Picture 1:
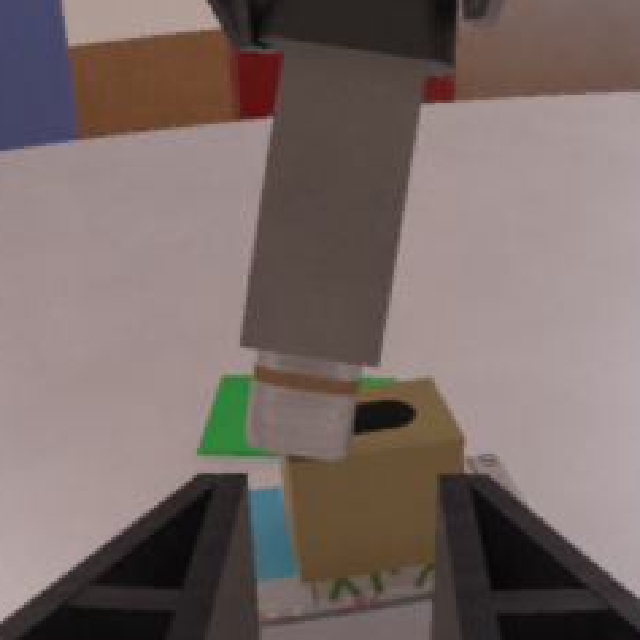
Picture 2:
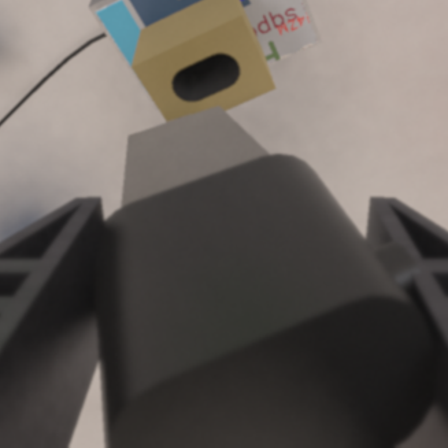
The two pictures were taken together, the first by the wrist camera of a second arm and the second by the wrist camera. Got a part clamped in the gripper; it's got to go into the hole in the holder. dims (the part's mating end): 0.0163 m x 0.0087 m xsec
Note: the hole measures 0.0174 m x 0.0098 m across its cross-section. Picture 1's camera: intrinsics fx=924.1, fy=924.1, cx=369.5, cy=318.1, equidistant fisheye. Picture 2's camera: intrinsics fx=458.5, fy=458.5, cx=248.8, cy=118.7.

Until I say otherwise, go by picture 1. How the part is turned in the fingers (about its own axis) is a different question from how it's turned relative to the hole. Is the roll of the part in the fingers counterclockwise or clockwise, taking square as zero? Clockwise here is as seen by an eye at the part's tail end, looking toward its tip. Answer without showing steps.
Counterclockwise
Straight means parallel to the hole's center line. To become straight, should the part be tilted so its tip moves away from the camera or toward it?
It should be tilted so its tip moves away from the camera.
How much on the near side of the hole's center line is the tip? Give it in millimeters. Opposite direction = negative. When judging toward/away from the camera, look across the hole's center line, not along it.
12
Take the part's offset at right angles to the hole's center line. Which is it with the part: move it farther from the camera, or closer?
Move it farther from the camera, 12 mm.
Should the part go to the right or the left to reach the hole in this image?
The right
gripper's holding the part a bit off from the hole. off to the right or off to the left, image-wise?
to the left
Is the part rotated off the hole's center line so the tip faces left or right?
Left
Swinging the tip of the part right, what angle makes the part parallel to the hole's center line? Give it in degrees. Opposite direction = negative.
13
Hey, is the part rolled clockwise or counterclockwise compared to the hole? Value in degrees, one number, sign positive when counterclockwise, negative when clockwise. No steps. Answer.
-11
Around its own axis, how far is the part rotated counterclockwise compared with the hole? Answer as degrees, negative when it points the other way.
-11
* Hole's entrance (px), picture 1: (364, 417)
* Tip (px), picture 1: (296, 448)
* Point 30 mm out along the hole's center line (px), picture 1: (356, 249)
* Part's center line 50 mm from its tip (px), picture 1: (345, 125)
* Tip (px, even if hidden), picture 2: (178, 134)
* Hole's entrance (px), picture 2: (206, 78)
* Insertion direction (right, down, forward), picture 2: [-0.11, -0.51, 0.85]
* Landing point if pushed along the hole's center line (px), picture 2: (178, 129)
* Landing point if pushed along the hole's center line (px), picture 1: (297, 460)
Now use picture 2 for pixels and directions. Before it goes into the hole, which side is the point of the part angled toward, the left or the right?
It's angled toward the left.
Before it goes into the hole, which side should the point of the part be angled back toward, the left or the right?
It should be angled back toward the right.
